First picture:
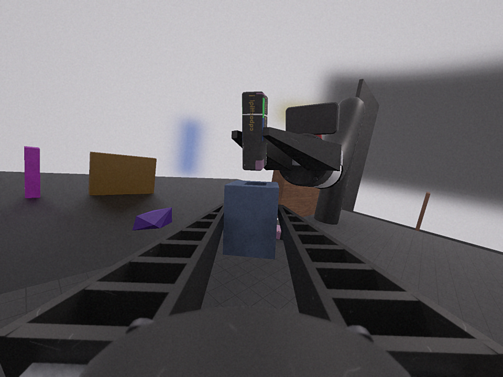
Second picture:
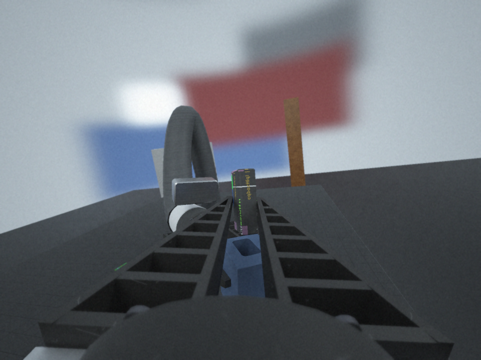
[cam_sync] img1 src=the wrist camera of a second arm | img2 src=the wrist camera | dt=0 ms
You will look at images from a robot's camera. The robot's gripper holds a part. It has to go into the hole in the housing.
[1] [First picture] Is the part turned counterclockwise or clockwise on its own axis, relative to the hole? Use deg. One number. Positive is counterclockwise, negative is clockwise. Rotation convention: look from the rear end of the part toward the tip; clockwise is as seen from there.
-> -5

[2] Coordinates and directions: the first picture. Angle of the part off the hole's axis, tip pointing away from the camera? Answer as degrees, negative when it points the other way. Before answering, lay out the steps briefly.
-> If it were straight, the part would be seen about 89° from end-on
It's seen about 79° from end-on
Its rear end leans 89 - 79 = 10° towards the camera, so its tip points away from the camera
=> 10

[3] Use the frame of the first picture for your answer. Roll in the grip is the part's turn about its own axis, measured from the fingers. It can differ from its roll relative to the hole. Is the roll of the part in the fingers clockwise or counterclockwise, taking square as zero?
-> Counterclockwise

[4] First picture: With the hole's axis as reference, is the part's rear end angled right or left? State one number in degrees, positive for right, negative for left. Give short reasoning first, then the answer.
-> Tip at (255, 167)
30 mm back along its center line: (255, 122)
If it were straight, that would be at (256, 123)
The difference has a component of 1.5 px left
At about 1.48 px/mm, that's 1.5 / 1.48 = 1.0 mm
Its rear end leans asin(1.0 / 30) = 2° that way, so its tip points right
=> -2

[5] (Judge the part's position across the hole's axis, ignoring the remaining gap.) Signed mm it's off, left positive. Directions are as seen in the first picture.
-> 1.2 mm

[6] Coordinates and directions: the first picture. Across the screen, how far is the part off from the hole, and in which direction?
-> 1.2 mm to the left
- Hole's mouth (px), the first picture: (256, 183)
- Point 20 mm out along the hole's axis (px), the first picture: (257, 155)
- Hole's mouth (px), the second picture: (246, 246)
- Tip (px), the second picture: (246, 231)
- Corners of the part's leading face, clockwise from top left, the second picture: (235, 229), (249, 227), (258, 233), (243, 235)
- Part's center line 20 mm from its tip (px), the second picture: (244, 205)
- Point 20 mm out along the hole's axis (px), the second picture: (245, 221)
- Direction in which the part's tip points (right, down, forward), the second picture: [0.07, 1.00, -0.02]
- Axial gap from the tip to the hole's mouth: 11.5 mm
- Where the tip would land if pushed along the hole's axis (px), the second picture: (246, 245)
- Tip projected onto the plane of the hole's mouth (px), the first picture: (254, 183)

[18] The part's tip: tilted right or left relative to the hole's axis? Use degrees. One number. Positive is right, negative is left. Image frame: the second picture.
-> 3

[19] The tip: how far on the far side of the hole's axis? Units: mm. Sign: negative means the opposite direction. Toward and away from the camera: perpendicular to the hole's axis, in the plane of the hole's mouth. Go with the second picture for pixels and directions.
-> 1.8
